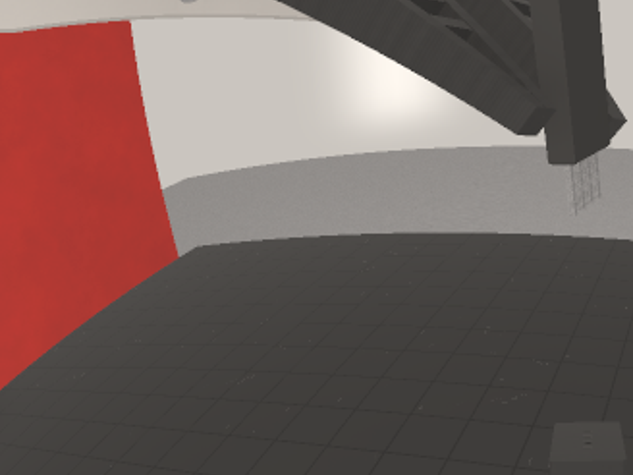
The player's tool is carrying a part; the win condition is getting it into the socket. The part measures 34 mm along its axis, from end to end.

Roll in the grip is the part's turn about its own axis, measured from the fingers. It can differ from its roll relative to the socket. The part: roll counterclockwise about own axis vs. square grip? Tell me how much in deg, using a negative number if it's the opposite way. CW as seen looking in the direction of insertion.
8.7
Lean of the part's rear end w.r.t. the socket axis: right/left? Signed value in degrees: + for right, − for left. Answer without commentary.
-3.5
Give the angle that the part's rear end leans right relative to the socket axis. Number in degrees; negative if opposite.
-3.5
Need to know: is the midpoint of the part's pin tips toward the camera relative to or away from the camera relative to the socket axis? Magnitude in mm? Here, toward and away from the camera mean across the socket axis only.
Away, 1.9 mm
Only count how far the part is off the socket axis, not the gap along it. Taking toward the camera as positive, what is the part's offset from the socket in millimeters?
-1.9 mm
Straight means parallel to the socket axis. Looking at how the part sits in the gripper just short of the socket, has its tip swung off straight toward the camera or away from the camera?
Its tip has swung 20.0° away from the camera.
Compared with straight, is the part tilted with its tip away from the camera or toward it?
It's tilted with its tip away from the camera.
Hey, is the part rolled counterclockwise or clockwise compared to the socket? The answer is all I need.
Clockwise
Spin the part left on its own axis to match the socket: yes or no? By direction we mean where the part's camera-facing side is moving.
No
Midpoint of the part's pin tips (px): (585, 206)
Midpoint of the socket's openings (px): (587, 439)
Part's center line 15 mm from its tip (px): (575, 93)
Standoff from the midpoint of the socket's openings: 31.1 mm
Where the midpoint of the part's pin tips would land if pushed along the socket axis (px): (590, 435)
